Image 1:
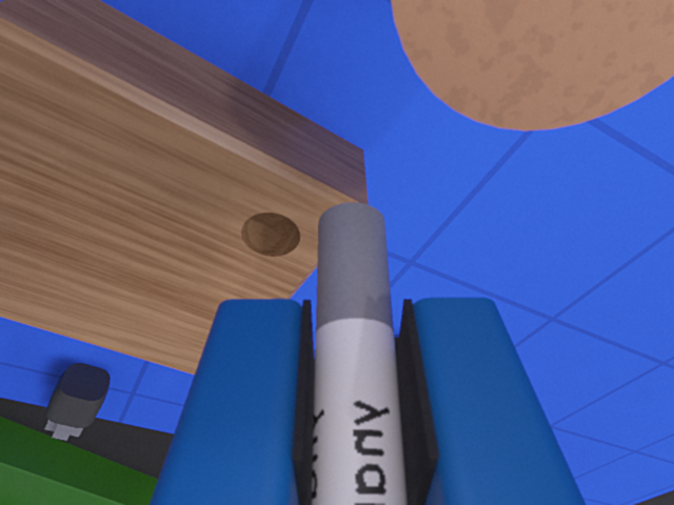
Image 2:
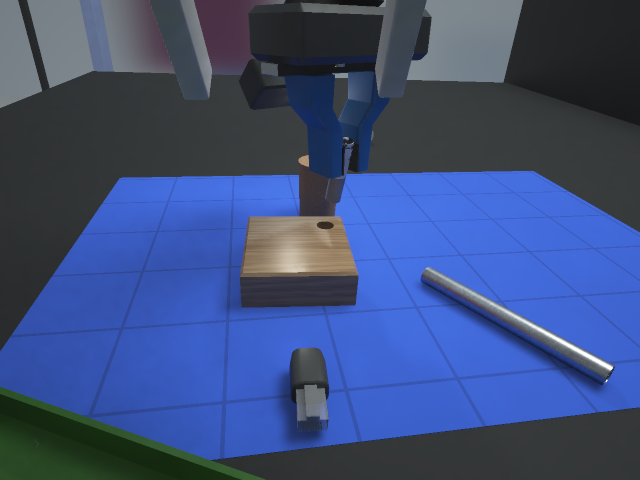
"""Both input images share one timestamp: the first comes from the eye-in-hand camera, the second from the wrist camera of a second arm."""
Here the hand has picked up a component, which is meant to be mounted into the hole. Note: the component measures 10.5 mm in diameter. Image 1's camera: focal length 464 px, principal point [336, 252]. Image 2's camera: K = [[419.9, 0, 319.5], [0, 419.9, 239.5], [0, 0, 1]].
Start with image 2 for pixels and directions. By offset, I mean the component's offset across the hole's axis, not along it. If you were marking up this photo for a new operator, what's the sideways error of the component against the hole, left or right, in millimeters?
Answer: Right, 3.8 mm
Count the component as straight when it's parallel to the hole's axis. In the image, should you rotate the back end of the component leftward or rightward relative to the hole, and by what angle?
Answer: Leftward, 8°
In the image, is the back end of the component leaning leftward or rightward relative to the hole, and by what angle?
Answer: Rightward, 8°
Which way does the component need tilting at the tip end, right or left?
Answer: Right
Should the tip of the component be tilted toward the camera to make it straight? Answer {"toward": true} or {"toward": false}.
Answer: {"toward": true}
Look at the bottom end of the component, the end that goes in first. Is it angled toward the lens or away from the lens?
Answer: away
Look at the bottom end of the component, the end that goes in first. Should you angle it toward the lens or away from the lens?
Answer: toward
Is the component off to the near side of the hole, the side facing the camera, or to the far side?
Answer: far
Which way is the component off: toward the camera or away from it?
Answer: Away from the camera, 18.6 mm.
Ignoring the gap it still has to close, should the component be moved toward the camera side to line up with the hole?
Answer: Yes
